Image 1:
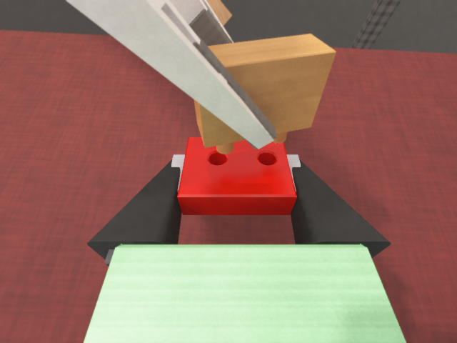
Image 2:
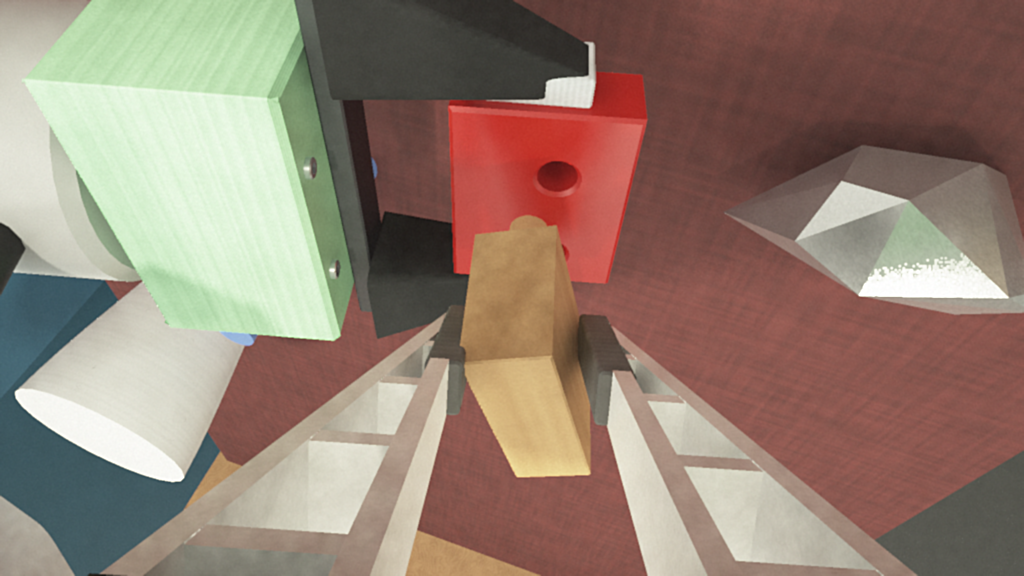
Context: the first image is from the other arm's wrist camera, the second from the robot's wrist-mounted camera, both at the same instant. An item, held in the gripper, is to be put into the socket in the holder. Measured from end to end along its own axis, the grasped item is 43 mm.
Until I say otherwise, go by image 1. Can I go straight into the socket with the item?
No. Turn the item 16° clockwise, as seen from its tail end. Shift the item 4 mm left and 2 mm farther from the camera. Then slide it straight in.
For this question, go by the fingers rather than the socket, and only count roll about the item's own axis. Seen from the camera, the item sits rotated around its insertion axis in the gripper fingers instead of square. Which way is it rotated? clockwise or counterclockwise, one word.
counterclockwise
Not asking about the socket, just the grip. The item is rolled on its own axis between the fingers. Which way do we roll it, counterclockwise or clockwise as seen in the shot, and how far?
Clockwise, 16°
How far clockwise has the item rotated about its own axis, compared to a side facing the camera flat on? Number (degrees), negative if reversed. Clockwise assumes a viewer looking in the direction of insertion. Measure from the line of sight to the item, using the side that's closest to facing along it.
-23
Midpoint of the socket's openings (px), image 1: (242, 157)
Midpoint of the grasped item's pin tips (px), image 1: (251, 143)
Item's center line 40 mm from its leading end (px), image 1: (259, 59)
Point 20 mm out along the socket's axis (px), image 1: (244, 127)
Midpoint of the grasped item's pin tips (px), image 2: (540, 265)
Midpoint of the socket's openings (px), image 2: (552, 219)
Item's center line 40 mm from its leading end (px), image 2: (532, 412)
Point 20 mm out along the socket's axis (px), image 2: (550, 281)
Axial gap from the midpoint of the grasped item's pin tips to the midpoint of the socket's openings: 12 mm
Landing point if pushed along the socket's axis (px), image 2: (541, 229)
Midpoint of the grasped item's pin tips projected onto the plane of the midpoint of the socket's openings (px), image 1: (249, 160)
